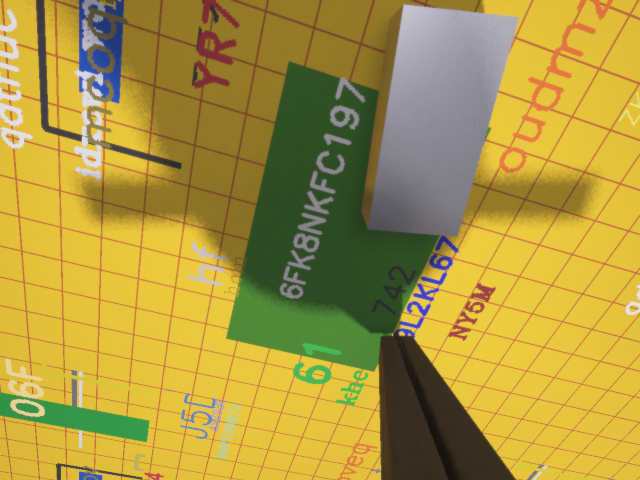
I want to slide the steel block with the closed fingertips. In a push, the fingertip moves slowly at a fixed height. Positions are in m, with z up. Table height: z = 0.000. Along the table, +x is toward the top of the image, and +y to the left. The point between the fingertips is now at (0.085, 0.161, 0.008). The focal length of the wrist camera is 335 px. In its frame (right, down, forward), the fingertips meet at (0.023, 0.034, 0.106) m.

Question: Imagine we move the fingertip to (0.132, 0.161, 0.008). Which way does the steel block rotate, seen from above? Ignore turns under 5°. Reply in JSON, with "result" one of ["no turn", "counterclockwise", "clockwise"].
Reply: {"result": "no turn"}
